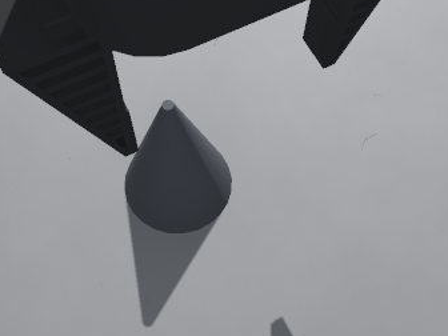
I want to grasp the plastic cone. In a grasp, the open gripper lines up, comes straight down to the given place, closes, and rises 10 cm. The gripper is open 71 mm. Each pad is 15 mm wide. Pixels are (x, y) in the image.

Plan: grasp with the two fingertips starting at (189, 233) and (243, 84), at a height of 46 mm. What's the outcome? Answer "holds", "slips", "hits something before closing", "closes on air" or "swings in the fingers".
closes on air
